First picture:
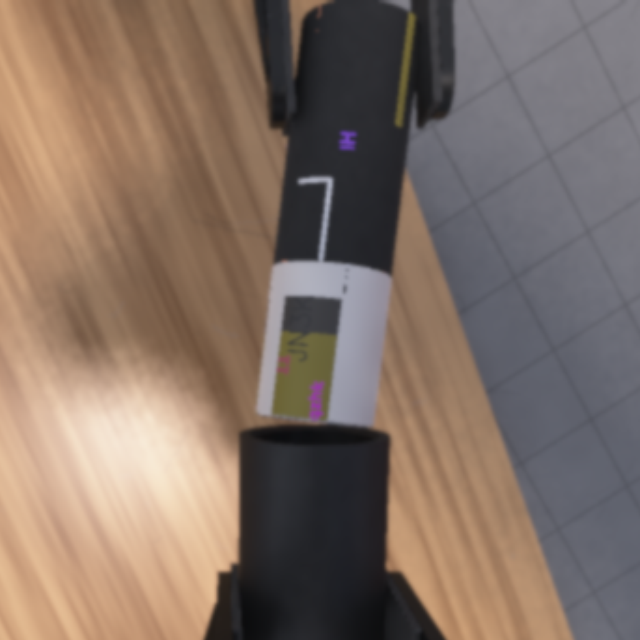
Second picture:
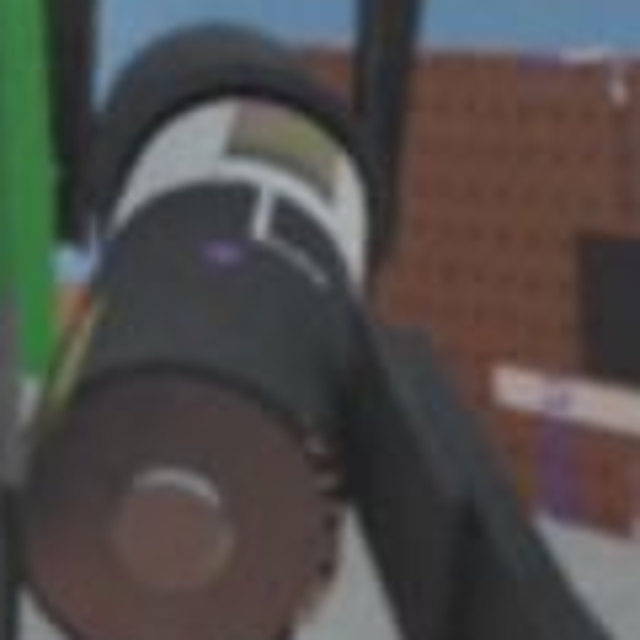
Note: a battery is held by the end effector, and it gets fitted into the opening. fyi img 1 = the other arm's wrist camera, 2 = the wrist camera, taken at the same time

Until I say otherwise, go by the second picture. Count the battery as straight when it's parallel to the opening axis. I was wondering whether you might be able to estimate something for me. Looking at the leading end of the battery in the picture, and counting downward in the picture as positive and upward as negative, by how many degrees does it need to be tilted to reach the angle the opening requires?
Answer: +7°
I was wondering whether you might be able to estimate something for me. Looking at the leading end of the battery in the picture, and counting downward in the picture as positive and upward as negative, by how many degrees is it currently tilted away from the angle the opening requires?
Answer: -7°
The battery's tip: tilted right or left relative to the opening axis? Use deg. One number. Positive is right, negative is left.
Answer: 7
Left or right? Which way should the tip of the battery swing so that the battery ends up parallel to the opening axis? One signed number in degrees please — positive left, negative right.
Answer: 7
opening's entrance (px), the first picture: [314, 434]
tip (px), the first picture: [313, 421]
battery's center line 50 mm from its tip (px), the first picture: [347, 140]
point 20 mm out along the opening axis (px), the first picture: [316, 321]
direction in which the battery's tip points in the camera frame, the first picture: [-0.12, 0.99, 0.04]
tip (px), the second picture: [244, 216]
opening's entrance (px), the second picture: [242, 211]
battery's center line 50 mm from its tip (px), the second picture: [198, 411]
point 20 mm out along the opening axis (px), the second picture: [256, 247]
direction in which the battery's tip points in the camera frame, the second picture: [0.16, -0.15, 0.98]
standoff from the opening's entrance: 2.2 mm
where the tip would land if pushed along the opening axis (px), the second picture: [243, 213]
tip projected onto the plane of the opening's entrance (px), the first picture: [313, 434]
